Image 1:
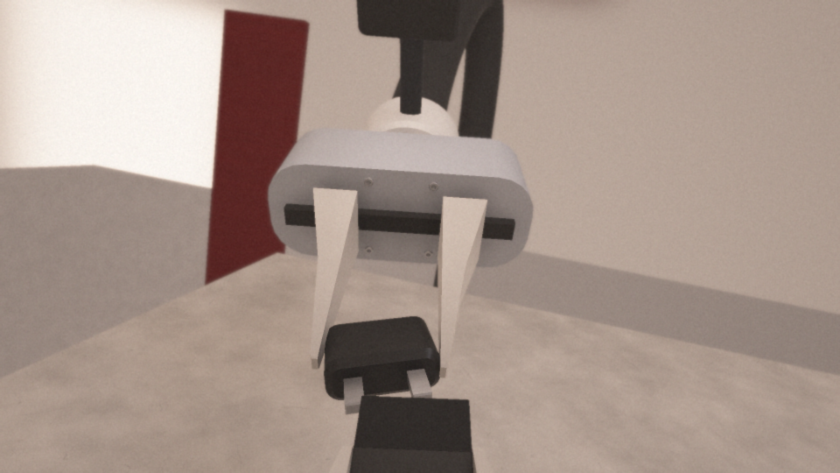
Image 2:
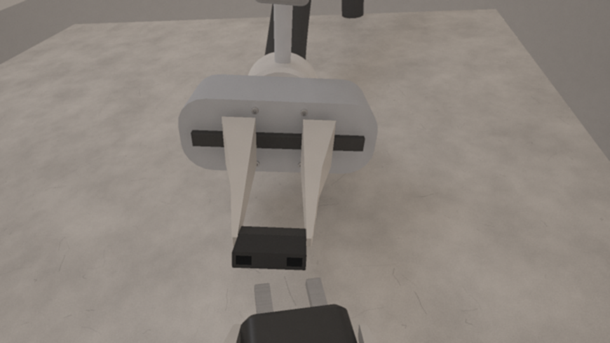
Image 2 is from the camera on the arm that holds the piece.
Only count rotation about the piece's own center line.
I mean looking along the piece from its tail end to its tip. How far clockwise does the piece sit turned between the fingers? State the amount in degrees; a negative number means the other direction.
6

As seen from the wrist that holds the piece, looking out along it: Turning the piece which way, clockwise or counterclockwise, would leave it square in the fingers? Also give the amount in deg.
6 degrees counterclockwise

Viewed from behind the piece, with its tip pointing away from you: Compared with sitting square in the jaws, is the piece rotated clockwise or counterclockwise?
Clockwise
